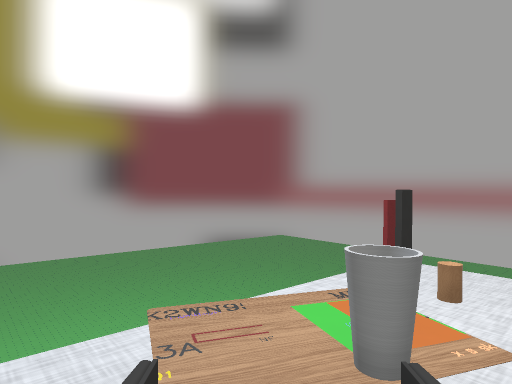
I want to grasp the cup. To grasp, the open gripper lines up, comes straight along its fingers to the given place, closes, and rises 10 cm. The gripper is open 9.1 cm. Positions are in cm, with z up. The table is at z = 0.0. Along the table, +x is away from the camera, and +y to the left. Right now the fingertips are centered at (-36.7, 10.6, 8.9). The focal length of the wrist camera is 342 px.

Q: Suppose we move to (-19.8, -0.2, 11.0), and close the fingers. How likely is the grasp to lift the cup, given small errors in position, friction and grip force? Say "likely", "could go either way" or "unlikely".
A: could go either way

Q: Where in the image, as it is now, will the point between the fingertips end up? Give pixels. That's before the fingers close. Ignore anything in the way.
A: (390, 246)

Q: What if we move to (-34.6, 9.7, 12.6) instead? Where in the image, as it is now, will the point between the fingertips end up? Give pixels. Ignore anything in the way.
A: (298, 261)

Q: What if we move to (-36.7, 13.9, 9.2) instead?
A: (191, 364)

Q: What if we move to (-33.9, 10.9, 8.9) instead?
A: (267, 340)

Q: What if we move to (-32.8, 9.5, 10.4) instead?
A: (295, 300)
